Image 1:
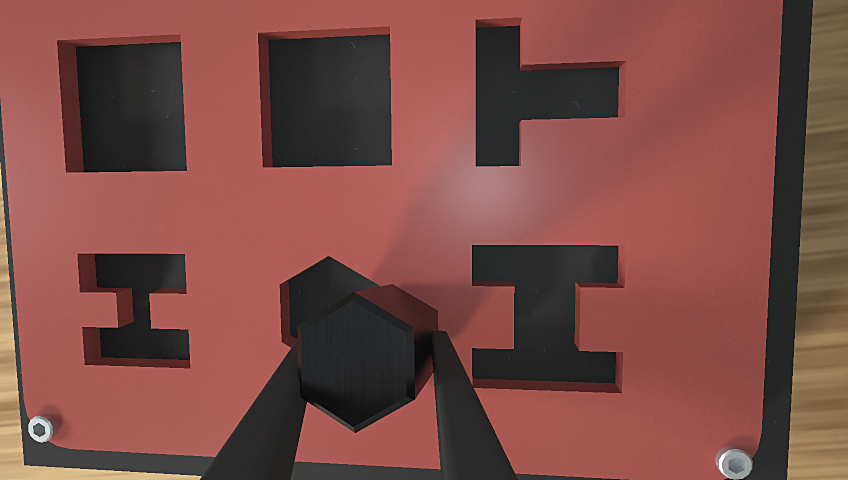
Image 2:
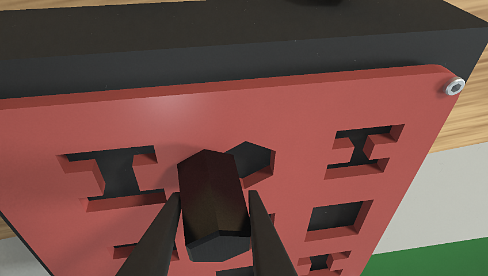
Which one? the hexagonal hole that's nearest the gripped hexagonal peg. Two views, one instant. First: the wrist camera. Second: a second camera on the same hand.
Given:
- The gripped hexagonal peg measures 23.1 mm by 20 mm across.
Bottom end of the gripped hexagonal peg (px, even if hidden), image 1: (394,336)
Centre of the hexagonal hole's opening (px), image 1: (329,314)
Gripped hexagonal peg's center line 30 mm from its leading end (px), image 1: (355,361)
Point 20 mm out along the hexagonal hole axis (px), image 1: (301,339)
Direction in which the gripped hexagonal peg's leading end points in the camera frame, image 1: [0.18, 0.04, 0.98]
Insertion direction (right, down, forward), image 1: [0.13, -0.09, 0.99]
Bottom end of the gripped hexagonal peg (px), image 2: (206,166)
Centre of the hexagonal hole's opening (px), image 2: (245,166)
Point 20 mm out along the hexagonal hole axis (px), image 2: (255,209)
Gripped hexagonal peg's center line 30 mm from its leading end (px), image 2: (220,244)
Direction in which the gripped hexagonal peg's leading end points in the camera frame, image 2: [-0.21, -0.73, 0.65]
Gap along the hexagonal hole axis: 1 mm
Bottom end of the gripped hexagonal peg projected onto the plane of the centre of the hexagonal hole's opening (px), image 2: (205,163)
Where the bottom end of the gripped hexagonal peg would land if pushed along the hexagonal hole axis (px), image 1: (395,334)

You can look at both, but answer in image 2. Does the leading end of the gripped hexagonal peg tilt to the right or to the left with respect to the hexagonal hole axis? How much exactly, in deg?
Left, 2°

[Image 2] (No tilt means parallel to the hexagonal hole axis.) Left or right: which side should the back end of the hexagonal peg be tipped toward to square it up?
Left

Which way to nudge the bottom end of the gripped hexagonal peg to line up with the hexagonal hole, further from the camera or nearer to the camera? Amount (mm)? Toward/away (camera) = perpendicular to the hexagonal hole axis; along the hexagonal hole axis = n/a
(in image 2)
Further, 6 mm

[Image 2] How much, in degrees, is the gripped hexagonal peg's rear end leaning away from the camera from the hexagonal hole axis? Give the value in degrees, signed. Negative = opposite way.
8

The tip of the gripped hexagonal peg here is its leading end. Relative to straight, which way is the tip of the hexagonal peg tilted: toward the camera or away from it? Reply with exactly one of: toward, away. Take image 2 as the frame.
toward

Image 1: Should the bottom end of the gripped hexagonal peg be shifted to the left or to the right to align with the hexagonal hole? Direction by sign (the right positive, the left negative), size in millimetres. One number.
-15

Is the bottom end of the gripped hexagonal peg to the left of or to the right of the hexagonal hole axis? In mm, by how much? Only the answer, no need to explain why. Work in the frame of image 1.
Right, 15 mm
